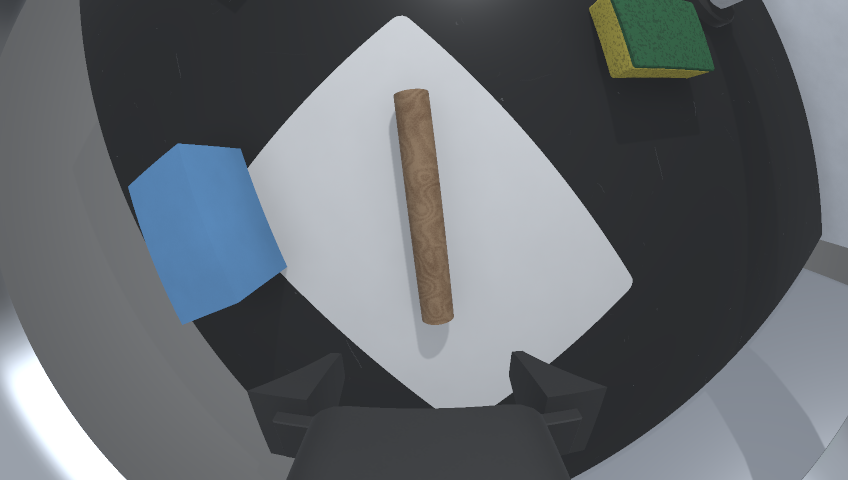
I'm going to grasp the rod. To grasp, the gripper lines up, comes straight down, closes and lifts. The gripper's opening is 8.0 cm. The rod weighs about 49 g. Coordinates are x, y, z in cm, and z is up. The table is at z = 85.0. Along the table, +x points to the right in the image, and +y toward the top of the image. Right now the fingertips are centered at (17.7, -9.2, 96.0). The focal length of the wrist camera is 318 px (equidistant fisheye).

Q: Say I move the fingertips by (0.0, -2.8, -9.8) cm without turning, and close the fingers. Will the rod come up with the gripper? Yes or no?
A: No

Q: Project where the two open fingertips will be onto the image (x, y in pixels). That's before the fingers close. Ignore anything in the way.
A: (375, 326) and (476, 324)

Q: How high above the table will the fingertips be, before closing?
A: 1.2 cm

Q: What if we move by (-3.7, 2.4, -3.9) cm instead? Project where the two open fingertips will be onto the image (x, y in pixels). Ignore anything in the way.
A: (295, 288) and (432, 290)

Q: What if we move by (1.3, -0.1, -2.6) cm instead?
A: (378, 341) and (522, 337)

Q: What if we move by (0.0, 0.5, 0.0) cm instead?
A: (342, 355) and (511, 354)

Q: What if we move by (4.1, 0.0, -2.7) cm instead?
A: (427, 339) and (565, 331)

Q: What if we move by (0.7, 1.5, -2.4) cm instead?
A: (363, 316) and (515, 313)

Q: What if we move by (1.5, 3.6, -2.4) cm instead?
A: (377, 278) and (533, 275)

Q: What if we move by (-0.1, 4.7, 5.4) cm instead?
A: (278, 331) and (569, 328)

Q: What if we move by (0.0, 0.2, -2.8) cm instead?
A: (354, 333) and (498, 332)
